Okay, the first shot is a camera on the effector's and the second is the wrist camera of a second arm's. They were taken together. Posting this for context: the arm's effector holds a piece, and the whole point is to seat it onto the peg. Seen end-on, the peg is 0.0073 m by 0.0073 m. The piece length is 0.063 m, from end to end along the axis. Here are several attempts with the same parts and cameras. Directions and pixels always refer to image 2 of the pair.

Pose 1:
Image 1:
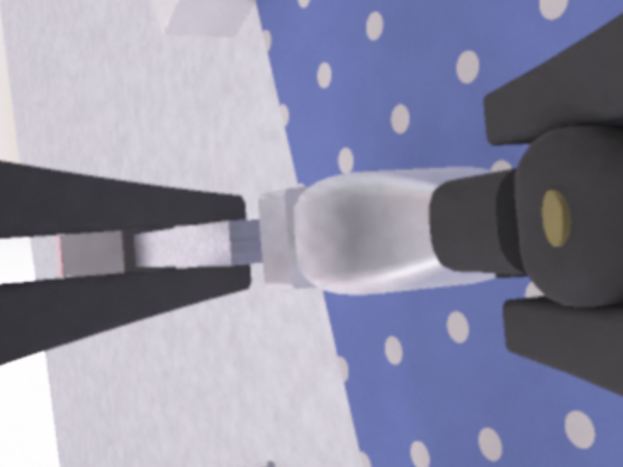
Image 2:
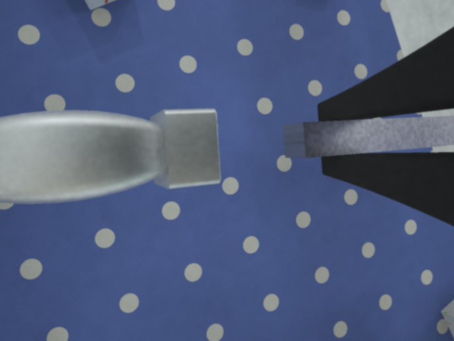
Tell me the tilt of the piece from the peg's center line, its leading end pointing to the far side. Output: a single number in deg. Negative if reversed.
0

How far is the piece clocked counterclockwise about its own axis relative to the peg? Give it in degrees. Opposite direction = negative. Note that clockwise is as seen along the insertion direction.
0

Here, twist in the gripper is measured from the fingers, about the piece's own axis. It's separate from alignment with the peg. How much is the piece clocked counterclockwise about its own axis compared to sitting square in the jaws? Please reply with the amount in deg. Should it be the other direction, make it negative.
0

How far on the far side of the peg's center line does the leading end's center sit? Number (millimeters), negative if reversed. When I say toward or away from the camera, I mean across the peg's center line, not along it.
0.0
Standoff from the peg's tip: 19.9 mm

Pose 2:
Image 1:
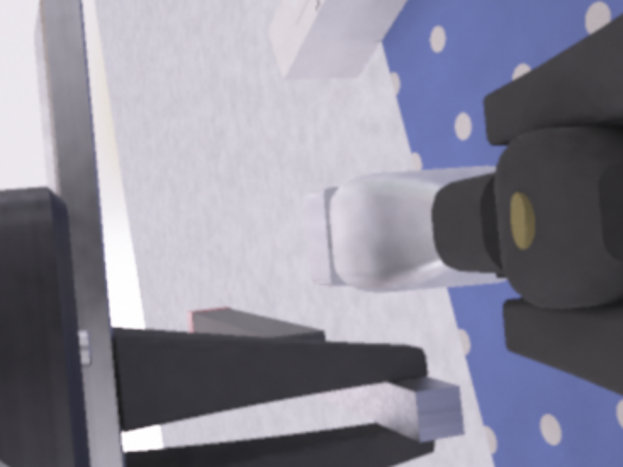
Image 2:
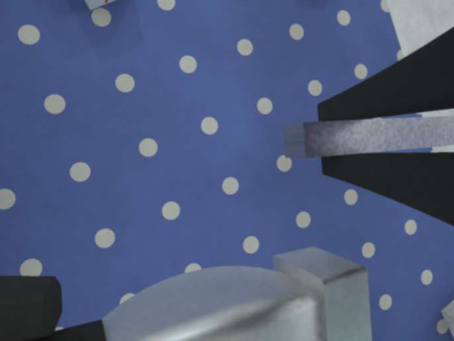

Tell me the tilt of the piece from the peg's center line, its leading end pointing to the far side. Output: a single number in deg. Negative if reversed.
3

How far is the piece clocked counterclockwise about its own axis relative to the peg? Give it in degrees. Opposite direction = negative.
-1

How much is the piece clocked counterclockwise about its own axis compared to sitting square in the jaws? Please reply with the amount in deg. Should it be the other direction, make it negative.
0

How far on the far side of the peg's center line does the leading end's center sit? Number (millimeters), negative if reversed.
-4.3
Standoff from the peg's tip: 0.5 mm

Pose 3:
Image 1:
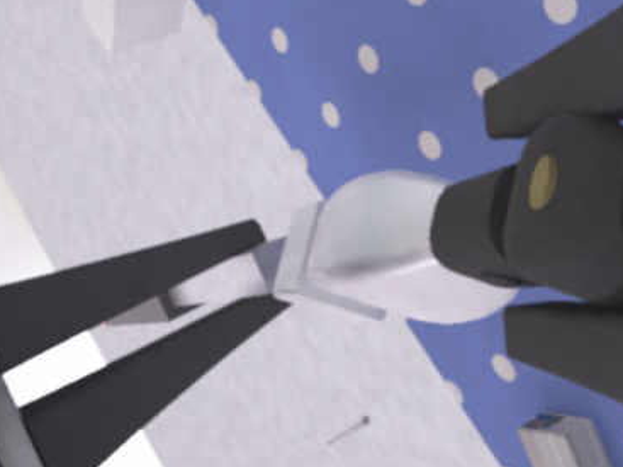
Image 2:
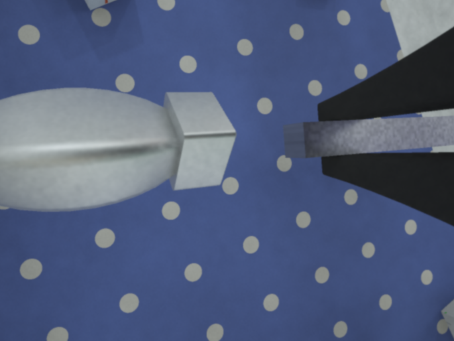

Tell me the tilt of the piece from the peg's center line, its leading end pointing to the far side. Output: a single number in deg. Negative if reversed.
1

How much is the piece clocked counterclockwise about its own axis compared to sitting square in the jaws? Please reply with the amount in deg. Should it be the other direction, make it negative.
-22

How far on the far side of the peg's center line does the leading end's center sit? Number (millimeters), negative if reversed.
-0.8
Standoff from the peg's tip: 18.0 mm
